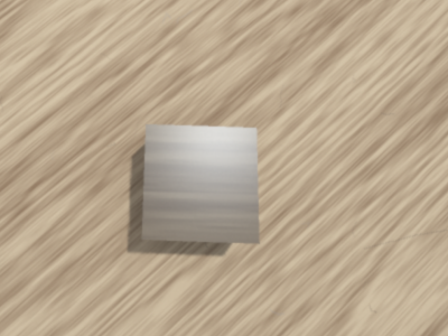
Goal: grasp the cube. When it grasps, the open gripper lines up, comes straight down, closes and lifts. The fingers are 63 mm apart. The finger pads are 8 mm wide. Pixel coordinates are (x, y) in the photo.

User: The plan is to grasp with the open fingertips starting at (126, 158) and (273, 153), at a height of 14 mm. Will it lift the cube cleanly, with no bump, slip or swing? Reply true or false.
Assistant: true
